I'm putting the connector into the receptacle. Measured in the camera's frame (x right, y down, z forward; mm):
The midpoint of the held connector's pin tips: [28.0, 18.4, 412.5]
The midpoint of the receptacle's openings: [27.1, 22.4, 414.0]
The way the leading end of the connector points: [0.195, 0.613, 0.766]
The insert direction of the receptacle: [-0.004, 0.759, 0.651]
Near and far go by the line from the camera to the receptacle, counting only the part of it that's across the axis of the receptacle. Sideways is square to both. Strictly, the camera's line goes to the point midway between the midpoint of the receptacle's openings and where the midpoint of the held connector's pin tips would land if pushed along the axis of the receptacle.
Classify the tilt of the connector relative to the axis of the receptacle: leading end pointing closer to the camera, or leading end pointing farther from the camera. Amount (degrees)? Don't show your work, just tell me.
farther, 11.7°

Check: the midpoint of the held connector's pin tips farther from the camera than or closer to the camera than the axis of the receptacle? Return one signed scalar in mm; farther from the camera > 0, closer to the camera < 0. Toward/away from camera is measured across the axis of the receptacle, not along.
1.5

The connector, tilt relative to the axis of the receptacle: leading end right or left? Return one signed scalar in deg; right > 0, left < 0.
10.4

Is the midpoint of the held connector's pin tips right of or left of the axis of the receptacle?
right
